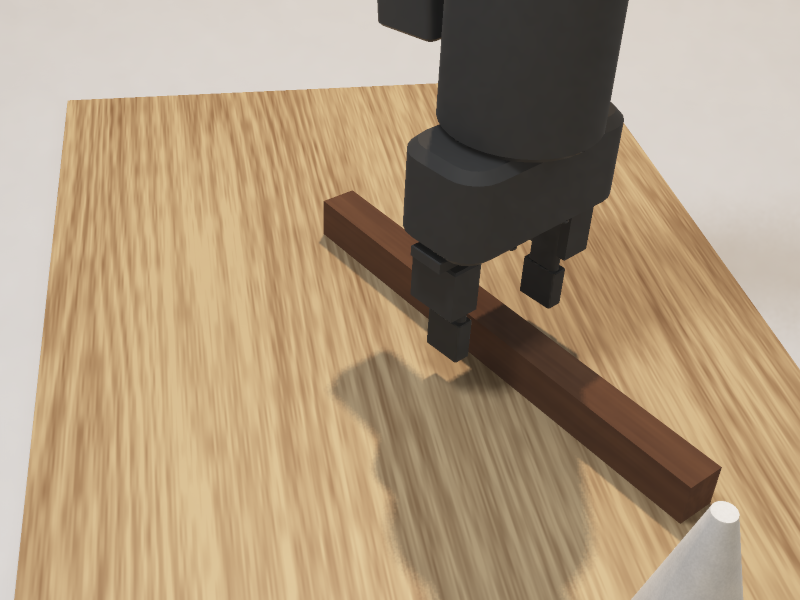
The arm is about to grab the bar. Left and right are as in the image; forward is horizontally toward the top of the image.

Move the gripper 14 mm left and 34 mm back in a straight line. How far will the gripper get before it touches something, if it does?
About 22 mm
